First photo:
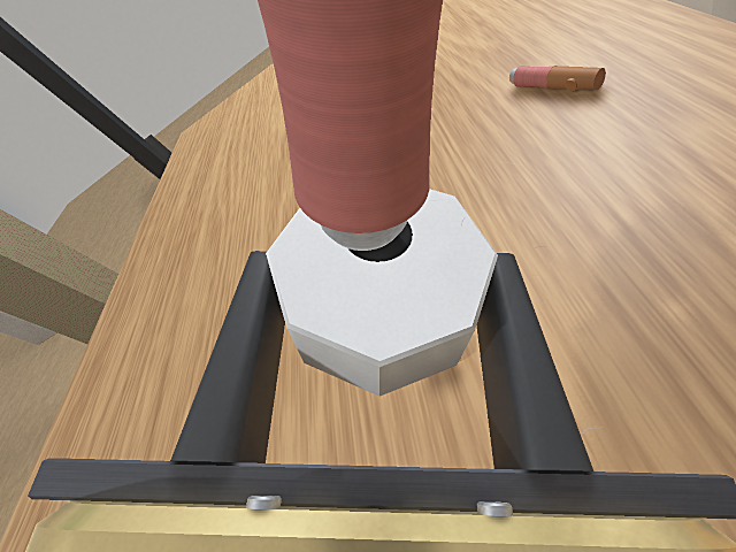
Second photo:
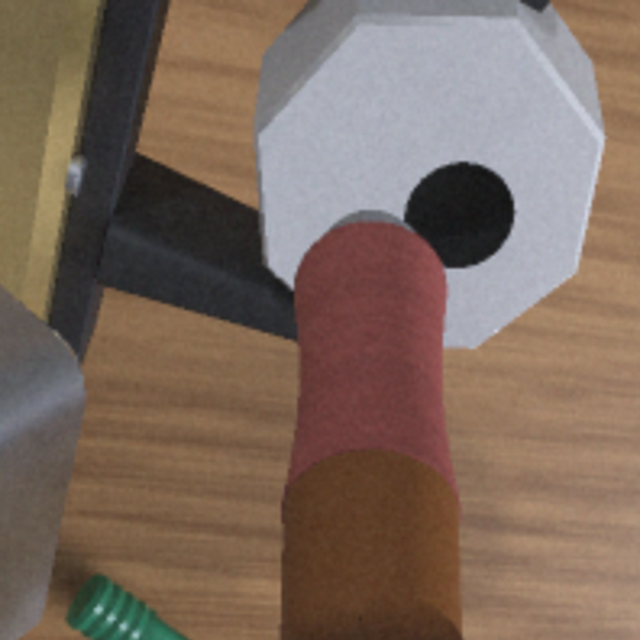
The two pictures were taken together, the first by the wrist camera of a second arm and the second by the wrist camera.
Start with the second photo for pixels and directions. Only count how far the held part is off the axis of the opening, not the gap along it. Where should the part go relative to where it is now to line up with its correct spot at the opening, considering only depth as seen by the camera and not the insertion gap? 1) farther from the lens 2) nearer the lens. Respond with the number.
1
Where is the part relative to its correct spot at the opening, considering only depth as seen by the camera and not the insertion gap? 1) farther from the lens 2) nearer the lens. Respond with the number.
2
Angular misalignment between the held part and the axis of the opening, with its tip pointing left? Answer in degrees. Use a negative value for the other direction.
+1
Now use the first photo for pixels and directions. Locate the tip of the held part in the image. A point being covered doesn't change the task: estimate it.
x=363, y=221
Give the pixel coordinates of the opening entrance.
x=377, y=233
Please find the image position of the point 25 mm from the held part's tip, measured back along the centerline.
x=353, y=33
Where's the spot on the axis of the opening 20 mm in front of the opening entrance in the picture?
x=377, y=155
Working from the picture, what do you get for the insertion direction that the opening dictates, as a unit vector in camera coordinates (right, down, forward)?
[0.02, 0.56, 0.83]
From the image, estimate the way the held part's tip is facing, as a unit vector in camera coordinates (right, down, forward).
[0.02, 0.57, 0.82]
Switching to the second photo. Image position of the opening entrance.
x=459, y=217
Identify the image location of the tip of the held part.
x=370, y=254
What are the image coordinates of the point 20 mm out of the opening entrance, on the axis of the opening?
x=463, y=314
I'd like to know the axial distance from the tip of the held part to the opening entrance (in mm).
19 mm
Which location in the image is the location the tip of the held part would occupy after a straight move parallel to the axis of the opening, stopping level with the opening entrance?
x=372, y=163
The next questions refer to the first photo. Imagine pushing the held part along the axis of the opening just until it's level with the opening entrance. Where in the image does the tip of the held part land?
x=367, y=288
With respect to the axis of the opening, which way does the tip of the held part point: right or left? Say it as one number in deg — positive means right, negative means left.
0
